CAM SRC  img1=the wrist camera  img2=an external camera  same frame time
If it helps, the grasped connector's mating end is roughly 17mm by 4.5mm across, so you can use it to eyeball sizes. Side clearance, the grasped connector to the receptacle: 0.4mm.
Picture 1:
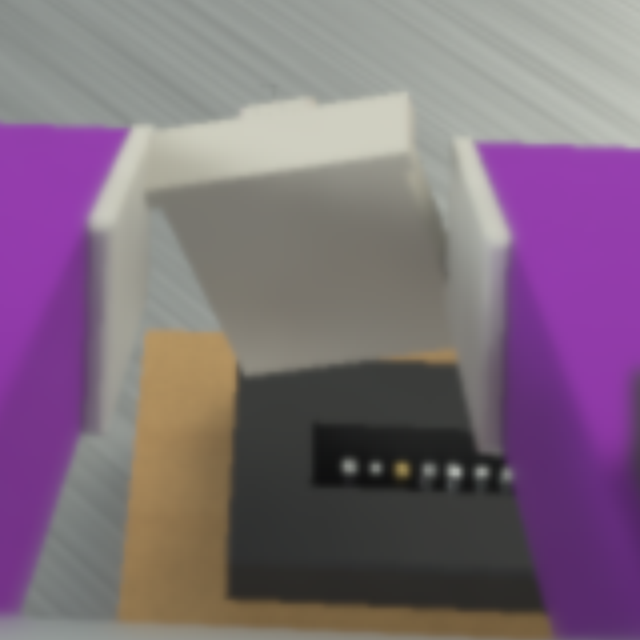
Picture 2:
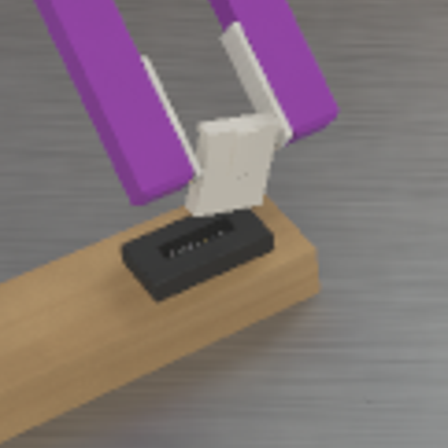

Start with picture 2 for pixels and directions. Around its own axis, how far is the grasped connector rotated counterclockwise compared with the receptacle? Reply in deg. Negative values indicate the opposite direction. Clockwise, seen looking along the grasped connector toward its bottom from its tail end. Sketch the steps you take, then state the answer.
Across its bottom, its midline runs from [189, 213] to [256, 200]
Matched to the receptacle, that would run from [189, 213] to [256, 200]
So it's rolled about 0°
Answer: 0
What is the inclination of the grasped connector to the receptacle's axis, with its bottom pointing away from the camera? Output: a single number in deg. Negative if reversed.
-6
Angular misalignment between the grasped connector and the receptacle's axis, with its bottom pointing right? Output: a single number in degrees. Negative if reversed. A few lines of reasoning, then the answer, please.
Bottom at [223, 206]
20 mm back along its center line: [238, 133]
If it were straight, that would be at [215, 140]
The difference has a component of 24.5 px right
At about 4.61 px/mm, that's 24.5 / 4.61 = 5.3 mm
Its tail end leans asin(5.3 / 20) = 15° that way, so its bottom points left
Answer: -15
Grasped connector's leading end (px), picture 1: [358, 336]
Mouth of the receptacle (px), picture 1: [430, 459]
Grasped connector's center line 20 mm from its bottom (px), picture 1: [285, 168]
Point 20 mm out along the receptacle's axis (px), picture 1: [447, 302]
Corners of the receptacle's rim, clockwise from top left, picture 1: [312, 422], [546, 432], [551, 497], [310, 486]
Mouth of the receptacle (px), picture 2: [196, 237]
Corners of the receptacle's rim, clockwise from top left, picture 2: [155, 247], [226, 216], [237, 228], [166, 259]
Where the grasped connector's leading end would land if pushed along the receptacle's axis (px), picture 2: [227, 237]
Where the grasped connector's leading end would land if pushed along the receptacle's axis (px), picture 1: [353, 408]
